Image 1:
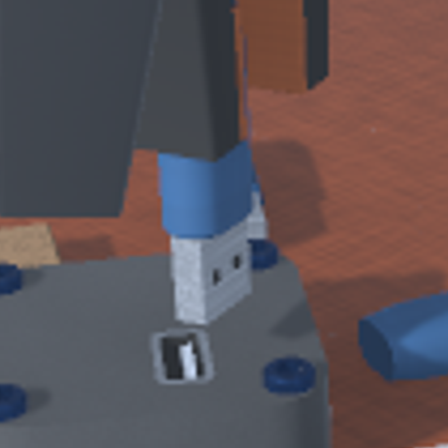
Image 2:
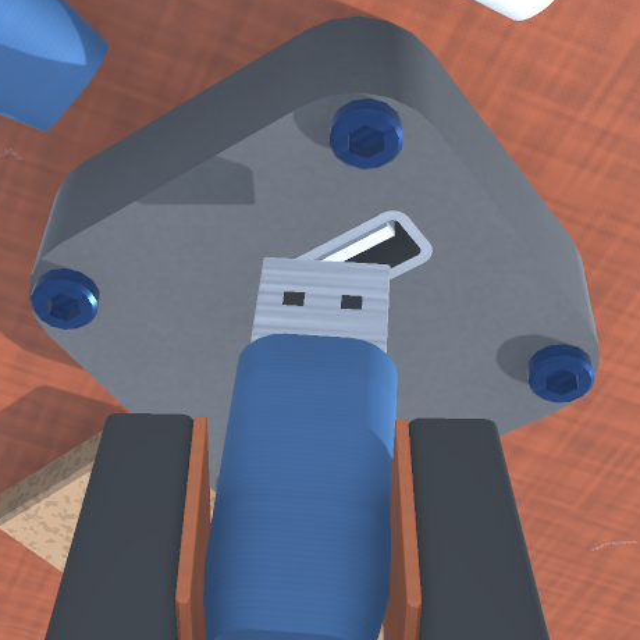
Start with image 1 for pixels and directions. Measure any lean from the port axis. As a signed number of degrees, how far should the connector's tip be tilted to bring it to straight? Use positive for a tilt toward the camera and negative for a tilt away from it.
-3°
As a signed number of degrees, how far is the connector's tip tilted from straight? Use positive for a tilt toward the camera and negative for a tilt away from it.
+3°
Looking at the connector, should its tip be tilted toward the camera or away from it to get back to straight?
away
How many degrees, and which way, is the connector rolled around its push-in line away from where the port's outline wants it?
36° clockwise.
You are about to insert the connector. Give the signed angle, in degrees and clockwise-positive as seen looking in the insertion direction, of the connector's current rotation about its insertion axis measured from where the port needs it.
+36°
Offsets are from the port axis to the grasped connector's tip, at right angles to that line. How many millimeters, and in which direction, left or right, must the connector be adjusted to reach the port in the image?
4.7 mm, left
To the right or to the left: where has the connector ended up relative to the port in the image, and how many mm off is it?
To the right, 4.7 mm
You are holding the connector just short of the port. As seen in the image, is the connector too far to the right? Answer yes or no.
Yes
